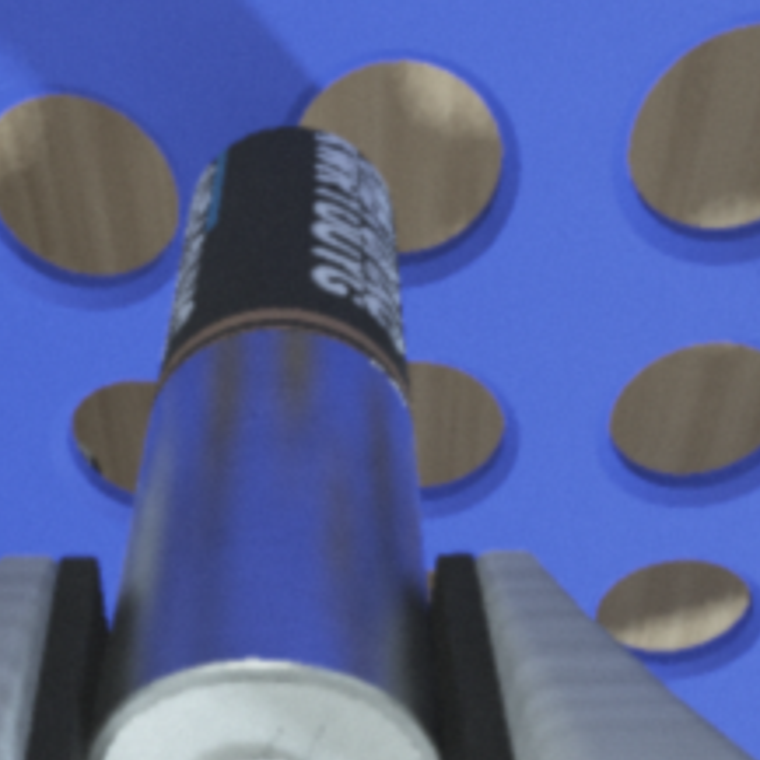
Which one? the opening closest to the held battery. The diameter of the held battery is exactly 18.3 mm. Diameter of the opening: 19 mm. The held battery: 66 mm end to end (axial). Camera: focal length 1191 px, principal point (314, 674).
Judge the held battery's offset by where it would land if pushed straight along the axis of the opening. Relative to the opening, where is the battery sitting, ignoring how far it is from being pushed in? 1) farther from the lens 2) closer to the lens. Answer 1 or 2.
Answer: 1
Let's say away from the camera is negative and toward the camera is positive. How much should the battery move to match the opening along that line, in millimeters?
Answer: +4.0 mm
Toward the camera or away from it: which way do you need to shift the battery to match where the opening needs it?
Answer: Toward
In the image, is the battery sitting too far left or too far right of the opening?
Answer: Left
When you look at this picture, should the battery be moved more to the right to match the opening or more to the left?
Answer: right
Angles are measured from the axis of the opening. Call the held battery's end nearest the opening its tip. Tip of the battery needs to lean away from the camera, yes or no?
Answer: No
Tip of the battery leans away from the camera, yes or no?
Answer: Yes
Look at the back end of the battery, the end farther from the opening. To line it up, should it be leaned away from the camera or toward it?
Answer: Away
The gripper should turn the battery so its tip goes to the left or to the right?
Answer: So the tip goes to the right.
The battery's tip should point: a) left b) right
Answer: b
